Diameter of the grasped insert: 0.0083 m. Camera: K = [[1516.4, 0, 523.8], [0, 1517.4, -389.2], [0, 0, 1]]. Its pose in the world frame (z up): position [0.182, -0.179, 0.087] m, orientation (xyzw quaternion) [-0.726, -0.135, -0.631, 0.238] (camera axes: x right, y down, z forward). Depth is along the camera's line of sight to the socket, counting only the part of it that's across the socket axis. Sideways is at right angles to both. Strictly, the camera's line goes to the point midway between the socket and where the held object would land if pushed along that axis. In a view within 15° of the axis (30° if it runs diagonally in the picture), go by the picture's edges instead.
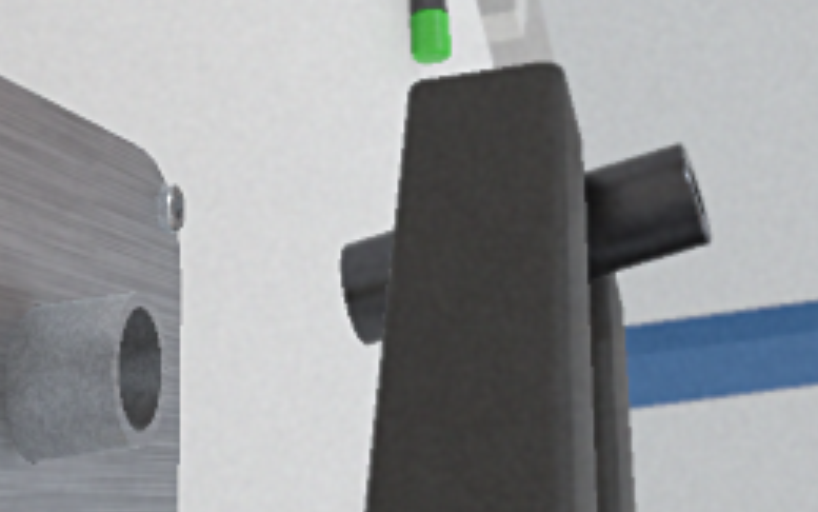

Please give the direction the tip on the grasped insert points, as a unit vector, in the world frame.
[0.06, -0.13, -0.99]

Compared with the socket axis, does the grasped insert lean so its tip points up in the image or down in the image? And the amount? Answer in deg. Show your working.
Tip at [357, 294]
30 mm back along its center line: [691, 193]
If it were straight, that would be at [704, 245]
The difference has a component of 52.9 px up in the image
At about 12.85 px/mm, that's 52.9 / 12.85 = 4.1 mm
Its tail end leans asin(4.1 / 30) = 8° that way, so its tip points down in the image
Final answer: down, 8°

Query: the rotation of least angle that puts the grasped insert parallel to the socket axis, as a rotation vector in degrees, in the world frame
[8, 3, 0]

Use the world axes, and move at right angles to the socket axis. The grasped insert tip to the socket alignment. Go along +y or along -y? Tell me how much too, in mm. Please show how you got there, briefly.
Move down in the image ≈ 3.4 mm, along [0.12, -0.99, 0.00]
Move farther from the camera ≈ -0.6 mm, along [0.99, 0.12, 0.00]
y: 3.4 × -0.99 + -0.6 × 0.12 = -3.4 mm
Final answer: -y, 3.4 mm

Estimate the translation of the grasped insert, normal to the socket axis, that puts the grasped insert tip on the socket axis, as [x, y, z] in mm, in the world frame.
[-0.1, -3.5, 0.0]

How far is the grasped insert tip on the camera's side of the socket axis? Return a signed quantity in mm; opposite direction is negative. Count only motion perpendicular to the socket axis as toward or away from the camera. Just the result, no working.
-0.6

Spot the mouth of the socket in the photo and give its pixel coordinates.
[140, 368]

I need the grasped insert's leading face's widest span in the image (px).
105 px

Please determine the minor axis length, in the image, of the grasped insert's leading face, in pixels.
28 px

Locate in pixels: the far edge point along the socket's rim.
[161, 364]

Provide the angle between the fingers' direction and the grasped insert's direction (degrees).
94°

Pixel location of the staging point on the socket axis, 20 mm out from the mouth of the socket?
[367, 337]

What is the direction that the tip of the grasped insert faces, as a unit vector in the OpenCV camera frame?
[-0.95, 0.31, 0.07]

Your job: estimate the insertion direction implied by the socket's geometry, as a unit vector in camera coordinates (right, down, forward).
[-0.98, 0.18, 0.09]

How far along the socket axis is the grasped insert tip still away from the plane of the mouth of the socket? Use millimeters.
19.3 mm

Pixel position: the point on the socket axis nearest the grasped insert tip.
[359, 338]

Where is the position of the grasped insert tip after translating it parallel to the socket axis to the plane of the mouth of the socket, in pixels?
[142, 324]

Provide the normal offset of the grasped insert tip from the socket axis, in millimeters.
3.5 mm
